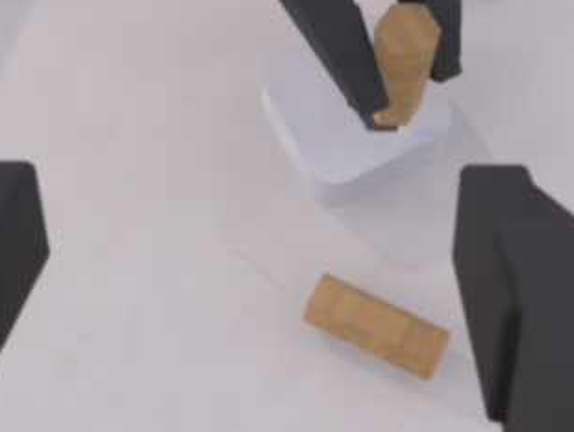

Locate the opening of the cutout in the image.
(382, 108)
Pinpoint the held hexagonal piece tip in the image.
(392, 103)
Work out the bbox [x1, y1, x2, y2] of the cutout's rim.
[356, 86, 409, 130]
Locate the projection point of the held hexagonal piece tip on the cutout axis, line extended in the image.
(385, 92)
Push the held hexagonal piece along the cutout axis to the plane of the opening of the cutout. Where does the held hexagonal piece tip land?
(389, 118)
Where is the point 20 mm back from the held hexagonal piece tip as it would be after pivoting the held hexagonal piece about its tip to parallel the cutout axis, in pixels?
(399, 70)
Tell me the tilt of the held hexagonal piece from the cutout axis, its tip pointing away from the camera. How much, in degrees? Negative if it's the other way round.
0
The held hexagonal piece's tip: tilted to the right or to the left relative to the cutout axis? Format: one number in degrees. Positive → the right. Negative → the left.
0
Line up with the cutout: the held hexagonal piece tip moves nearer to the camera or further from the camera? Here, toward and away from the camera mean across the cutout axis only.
further
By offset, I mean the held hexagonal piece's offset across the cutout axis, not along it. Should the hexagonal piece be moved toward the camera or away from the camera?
away from the camera
